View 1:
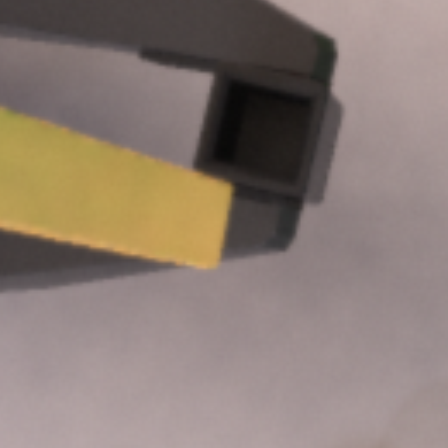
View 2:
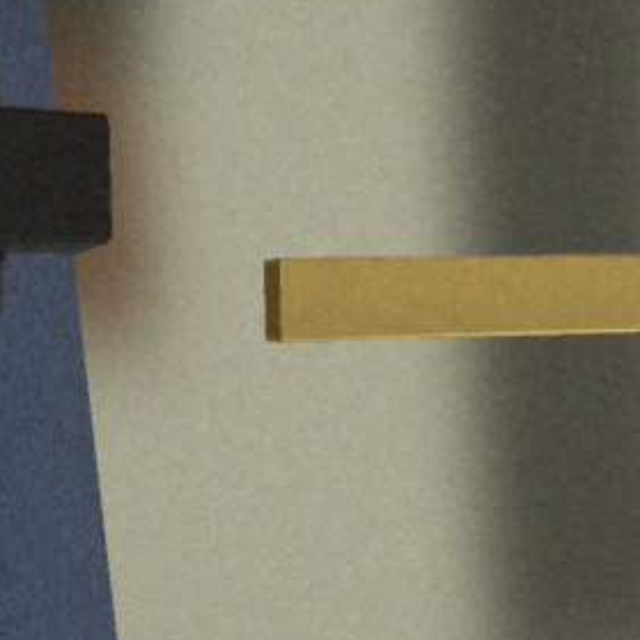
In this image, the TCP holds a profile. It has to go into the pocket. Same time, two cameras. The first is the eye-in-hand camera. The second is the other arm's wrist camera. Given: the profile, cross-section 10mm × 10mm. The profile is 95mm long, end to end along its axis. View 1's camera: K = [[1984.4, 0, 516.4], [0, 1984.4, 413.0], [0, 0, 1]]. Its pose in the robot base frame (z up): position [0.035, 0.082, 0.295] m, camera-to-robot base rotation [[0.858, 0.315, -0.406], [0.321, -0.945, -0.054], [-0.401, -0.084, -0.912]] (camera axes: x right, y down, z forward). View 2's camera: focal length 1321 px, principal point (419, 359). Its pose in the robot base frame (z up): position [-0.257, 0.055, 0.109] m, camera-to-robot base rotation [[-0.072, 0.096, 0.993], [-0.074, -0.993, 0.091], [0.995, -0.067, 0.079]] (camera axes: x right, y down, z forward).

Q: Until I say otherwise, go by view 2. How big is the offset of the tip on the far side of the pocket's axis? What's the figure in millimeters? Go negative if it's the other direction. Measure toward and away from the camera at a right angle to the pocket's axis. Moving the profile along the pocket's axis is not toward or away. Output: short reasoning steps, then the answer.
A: Tip at (272, 300), pocket at (93, 186)
Gap along the axis ≈ 20.6 mm
Pushed straight in, it lands at (104, 299)
Its miss has a component of 12.4 px towards the camera
Scale that way ≈ 2.57 px/mm
Offset = 12.4 / 2.57 = 4.8 mm
Final answer: -4.8
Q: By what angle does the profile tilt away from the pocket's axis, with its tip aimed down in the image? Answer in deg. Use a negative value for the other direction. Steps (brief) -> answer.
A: Tip at (272, 300)
30 mm back along its center line: (503, 295)
If it were straight, that would be at (480, 301)
The difference has a component of 7.8 px up in the image
At about 7.71 px/mm, that's 7.8 / 7.71 = 1.0 mm
Its tail end leans asin(1.0 / 30) = 2° that way, so its tip points down in the image
Final answer: 2
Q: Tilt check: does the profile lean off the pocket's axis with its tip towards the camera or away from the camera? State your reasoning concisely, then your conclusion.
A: Tip at (272, 300)
30 mm back along its center line: (503, 295)
If it were straight, that would be at (480, 301)
The difference has a component of 27.5 px towards the camera
At about 4.24 px/mm, that's 27.5 / 4.24 = 6.5 mm
Its tail end leans asin(6.5 / 30) = 13° that way, so its tip points away from the camera
Final answer: away
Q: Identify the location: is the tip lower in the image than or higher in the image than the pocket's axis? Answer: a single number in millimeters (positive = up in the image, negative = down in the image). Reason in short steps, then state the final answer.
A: Tip at (272, 300), pocket at (93, 186)
Gap along the axis ≈ 20.6 mm
Pushed straight in, it lands at (104, 299)
Its miss has a component of 113.2 px down in the image
Scale that way ≈ 8.8 px/mm
Offset = 113.2 / 8.8 = 12.9 mm
Final answer: -12.9
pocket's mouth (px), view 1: (260, 128)
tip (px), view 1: (184, 219)
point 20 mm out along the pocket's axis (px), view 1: (240, 113)
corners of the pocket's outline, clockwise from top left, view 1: (229, 77), (311, 97), (292, 179), (210, 159)
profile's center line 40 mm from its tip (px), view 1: (31, 179)
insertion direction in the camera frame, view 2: [-0.86, 0.02, -0.50]
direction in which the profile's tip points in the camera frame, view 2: [-0.95, 0.03, -0.30]
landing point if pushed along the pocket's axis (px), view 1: (210, 225)
